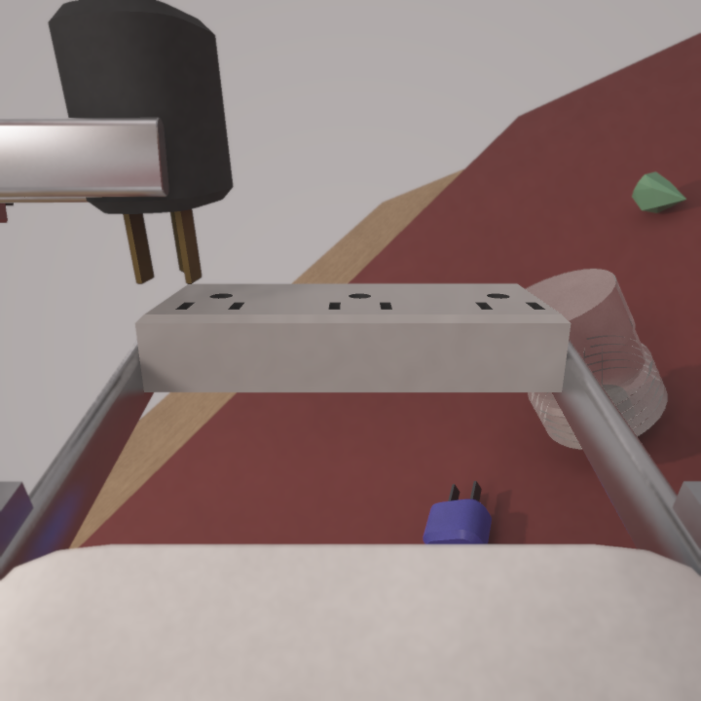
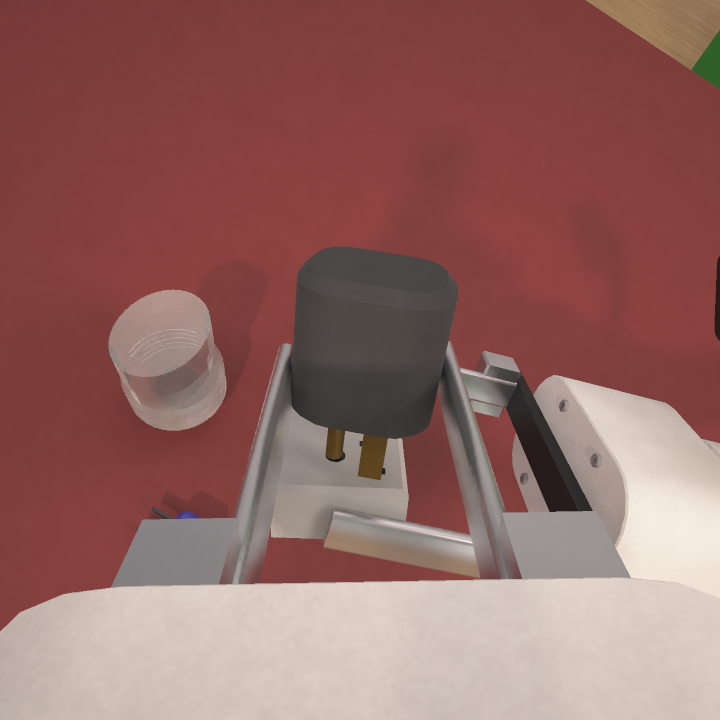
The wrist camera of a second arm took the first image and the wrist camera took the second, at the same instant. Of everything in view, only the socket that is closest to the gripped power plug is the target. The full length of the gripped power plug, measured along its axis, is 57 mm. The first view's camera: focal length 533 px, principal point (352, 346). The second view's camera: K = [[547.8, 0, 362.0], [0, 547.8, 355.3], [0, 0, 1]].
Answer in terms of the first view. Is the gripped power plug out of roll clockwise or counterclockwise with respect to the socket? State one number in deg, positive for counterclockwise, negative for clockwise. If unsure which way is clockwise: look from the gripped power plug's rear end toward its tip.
-8

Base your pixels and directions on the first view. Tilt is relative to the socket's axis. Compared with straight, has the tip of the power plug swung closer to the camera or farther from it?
farther

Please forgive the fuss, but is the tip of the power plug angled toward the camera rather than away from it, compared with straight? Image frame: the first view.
No

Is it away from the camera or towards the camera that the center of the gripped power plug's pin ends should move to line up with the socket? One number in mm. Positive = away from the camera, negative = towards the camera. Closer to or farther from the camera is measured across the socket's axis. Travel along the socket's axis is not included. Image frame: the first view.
-3
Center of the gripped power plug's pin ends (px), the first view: (179, 276)
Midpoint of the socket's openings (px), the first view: (215, 301)
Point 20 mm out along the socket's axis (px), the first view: (209, 221)
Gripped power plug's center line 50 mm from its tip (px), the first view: (142, 54)
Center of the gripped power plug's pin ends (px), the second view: (354, 458)
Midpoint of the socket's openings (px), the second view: (355, 456)
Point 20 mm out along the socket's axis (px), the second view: (358, 400)
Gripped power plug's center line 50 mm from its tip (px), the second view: (376, 297)
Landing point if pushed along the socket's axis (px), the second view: (353, 476)
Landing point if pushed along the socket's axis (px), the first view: (181, 300)

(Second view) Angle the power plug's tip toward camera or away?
toward

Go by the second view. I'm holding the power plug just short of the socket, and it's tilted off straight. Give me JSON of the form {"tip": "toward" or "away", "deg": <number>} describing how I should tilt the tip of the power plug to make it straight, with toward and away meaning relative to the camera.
{"tip": "toward", "deg": 2}
